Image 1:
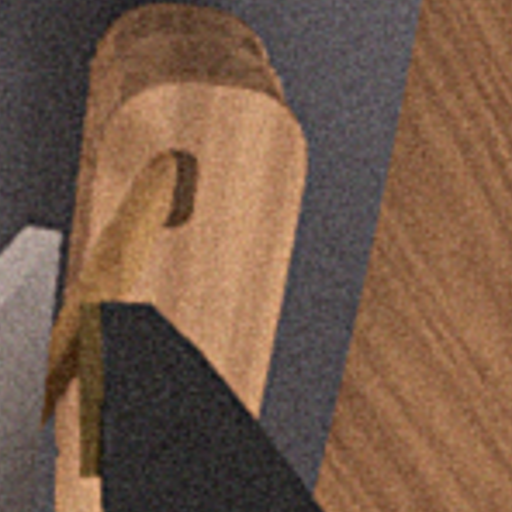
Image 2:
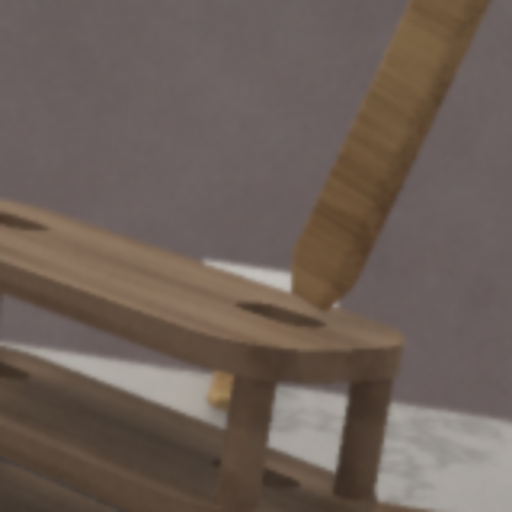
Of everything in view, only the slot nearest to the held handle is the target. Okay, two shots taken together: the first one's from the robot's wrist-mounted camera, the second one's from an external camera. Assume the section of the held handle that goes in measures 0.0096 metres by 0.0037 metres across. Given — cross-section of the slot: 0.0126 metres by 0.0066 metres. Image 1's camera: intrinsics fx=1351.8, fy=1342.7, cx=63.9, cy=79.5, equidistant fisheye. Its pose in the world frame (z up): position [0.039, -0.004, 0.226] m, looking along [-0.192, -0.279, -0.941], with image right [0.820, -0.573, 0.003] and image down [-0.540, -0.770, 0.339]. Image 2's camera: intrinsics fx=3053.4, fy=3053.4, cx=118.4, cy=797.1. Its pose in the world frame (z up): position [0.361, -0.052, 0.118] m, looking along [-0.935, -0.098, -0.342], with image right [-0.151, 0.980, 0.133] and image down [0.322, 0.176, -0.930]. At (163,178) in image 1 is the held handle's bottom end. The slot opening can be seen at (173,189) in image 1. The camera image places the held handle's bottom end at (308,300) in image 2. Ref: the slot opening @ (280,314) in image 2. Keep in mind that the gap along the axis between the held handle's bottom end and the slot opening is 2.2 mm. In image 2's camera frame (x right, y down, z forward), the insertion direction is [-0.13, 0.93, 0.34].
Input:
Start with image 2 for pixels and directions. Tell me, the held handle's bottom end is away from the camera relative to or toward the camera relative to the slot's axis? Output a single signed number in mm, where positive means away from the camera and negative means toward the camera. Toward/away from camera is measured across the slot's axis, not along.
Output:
0
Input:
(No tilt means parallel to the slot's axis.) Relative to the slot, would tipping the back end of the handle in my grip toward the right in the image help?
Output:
No
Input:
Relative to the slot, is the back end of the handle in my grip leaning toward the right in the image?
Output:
Yes
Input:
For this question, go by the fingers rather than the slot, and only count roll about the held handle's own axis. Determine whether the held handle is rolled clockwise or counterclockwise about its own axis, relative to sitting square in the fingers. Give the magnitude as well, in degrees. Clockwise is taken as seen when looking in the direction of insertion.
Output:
5.1 deg clockwise
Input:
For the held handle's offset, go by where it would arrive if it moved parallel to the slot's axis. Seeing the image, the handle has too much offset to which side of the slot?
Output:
The right
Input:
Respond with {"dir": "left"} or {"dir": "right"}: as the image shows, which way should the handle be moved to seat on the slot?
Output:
{"dir": "left"}
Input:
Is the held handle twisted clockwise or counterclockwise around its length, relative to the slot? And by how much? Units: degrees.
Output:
1.2 deg counterclockwise
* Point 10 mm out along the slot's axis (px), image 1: (179,219)
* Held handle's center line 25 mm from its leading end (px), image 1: (141,218)
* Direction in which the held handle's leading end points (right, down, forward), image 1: [0.18, -0.12, 0.98]
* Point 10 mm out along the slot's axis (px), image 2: (293,229)
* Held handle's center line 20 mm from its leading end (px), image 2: (383,142)
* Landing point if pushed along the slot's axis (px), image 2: (305,318)
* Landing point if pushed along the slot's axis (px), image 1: (162,172)
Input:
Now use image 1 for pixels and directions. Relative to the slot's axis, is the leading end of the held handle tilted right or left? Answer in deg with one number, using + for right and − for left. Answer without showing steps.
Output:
+8.0
